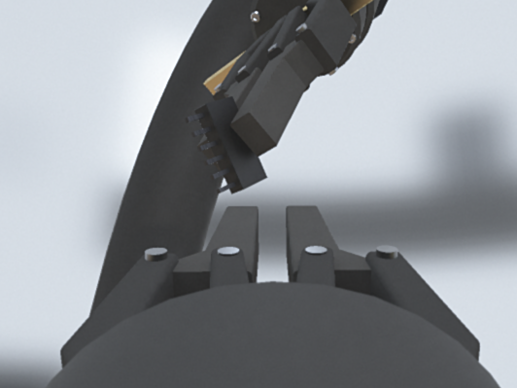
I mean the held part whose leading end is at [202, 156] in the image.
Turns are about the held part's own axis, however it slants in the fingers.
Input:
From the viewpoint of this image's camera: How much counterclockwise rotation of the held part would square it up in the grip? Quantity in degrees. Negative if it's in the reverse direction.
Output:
6
